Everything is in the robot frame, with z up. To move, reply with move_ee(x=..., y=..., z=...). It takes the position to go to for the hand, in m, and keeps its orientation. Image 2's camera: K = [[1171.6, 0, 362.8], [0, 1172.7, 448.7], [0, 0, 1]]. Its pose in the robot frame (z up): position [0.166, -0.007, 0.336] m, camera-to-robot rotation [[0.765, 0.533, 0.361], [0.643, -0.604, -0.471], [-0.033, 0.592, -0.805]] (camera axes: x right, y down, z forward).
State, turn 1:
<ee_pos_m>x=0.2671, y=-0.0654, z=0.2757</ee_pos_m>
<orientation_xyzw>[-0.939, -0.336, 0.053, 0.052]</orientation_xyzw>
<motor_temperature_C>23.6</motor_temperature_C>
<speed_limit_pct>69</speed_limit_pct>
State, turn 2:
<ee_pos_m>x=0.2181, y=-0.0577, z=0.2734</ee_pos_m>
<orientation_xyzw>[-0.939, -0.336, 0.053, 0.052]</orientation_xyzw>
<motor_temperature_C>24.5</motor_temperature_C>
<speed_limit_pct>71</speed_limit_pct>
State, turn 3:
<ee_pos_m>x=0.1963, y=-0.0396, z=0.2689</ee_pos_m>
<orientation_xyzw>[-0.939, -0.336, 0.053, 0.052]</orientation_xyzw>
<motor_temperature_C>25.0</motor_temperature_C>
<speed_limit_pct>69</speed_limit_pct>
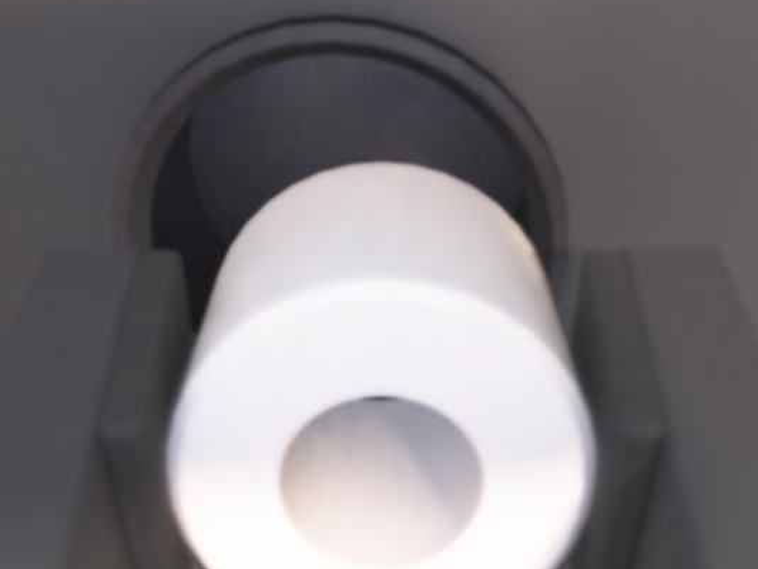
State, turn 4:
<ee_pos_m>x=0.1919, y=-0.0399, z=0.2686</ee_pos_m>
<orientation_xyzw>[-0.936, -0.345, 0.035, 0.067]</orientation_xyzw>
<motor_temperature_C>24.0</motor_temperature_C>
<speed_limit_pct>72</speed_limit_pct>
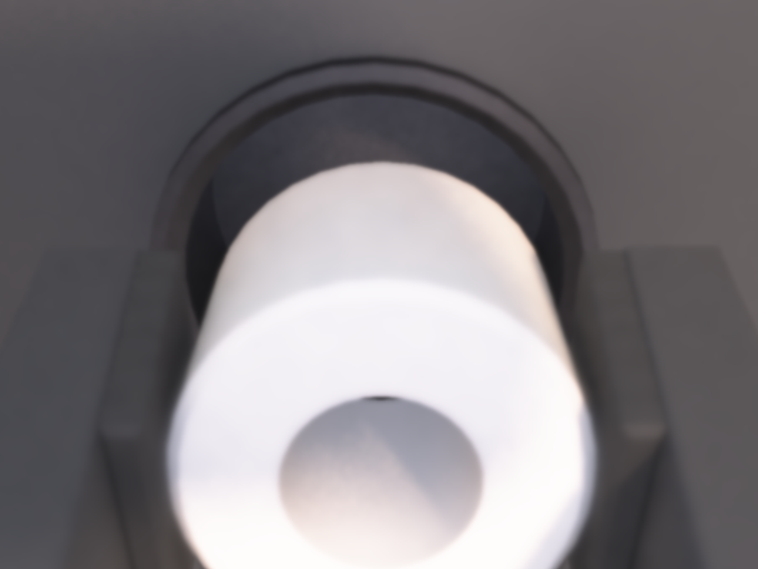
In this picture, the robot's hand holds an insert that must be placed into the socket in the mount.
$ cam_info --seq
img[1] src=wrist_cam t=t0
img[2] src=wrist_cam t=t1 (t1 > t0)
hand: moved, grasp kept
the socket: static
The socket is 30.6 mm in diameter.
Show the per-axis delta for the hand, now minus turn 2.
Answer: x=-0.0262, y=0.0178, z=-0.0048
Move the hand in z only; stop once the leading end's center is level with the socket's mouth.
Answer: move_ee(x=0.1919, y=-0.0399, z=0.2612)
